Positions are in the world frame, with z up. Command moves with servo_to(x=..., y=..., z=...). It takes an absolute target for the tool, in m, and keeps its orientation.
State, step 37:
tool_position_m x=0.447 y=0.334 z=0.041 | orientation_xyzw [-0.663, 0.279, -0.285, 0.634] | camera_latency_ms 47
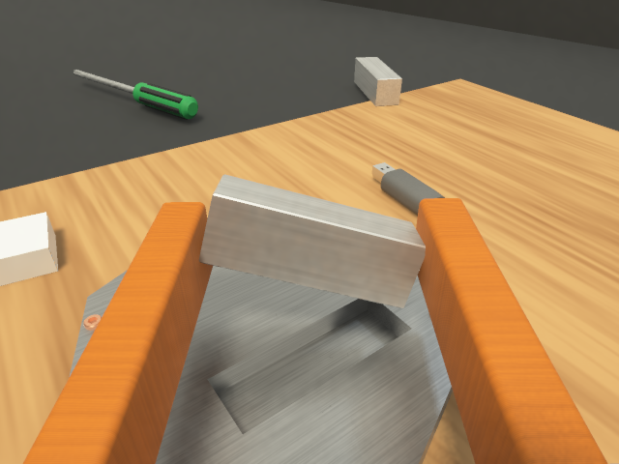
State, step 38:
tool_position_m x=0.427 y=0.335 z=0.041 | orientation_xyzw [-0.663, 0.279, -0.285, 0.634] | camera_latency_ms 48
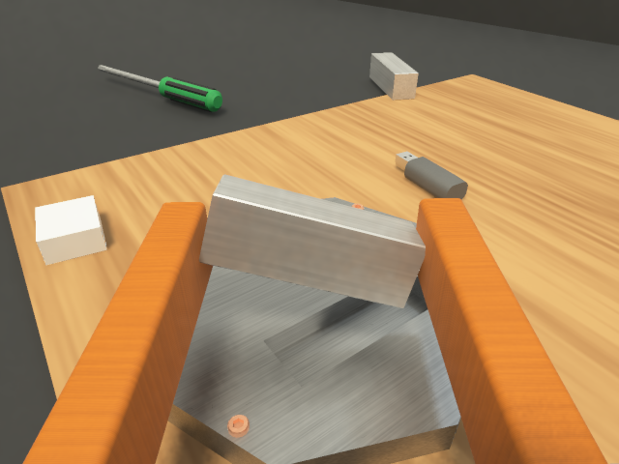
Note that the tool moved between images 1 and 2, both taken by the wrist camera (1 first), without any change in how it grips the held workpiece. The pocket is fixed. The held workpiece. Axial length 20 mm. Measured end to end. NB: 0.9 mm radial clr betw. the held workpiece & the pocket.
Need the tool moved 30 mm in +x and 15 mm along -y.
servo_to(x=0.457, y=0.320, z=0.041)
